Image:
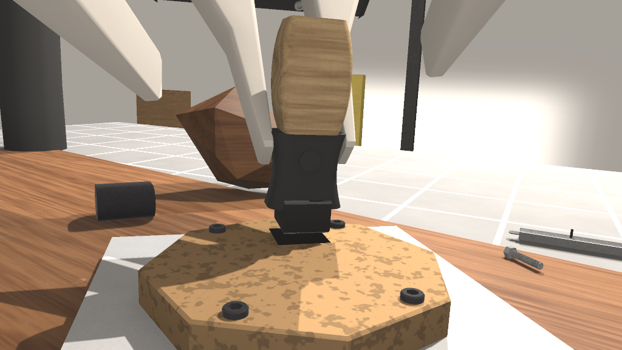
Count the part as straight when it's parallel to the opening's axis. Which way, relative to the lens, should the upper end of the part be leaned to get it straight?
Away from the lens
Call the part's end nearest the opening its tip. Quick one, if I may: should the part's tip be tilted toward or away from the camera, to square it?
Toward
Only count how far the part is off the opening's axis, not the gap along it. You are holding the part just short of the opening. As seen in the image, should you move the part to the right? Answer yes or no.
No
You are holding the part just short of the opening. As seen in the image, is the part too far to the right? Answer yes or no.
Yes
